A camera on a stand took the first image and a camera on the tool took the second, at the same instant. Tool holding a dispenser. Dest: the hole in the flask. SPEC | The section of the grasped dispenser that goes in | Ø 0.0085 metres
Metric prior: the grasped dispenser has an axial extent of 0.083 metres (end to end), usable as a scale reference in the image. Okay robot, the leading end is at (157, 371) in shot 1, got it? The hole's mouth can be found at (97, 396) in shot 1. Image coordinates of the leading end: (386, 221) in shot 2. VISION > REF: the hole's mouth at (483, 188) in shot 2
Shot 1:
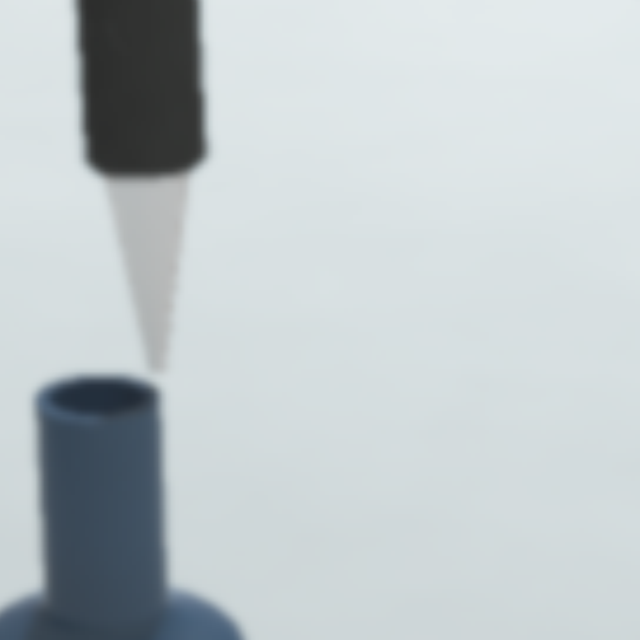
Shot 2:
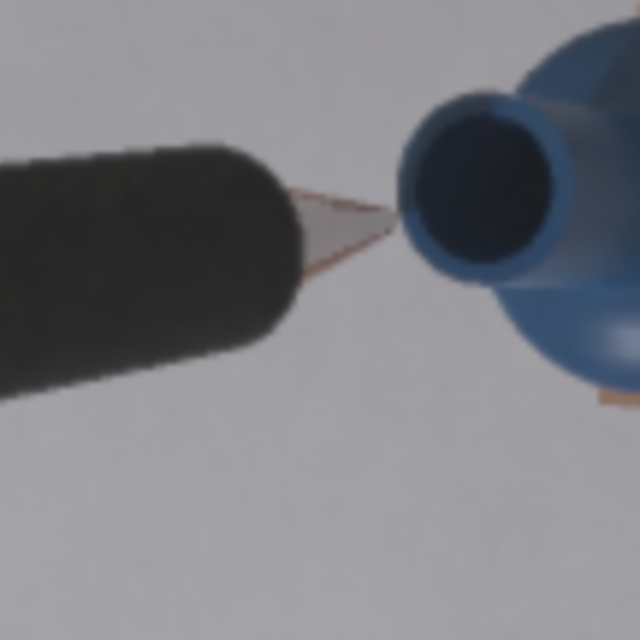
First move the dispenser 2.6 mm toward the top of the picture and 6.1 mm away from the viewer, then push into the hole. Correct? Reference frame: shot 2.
No. That move goes the wrong way. Swing the dispenser's tail end 6.3° toward the top of the picture, pivoting on its leading end. Move the dispenser 2.6 mm toward the top of the picture and 6.1 mm toward the viewer. Then guide it straight in.
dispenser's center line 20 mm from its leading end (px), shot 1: (146, 171)
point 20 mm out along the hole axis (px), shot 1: (89, 201)
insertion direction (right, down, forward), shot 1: [0.06, 0.96, 0.27]
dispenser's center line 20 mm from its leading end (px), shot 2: (224, 246)
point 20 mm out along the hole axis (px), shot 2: (331, 172)
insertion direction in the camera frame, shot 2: [0.38, 0.00, 0.92]
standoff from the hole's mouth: 1.1 mm
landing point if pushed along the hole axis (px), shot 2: (394, 221)
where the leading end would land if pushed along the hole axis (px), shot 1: (157, 382)
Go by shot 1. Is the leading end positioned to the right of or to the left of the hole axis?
right
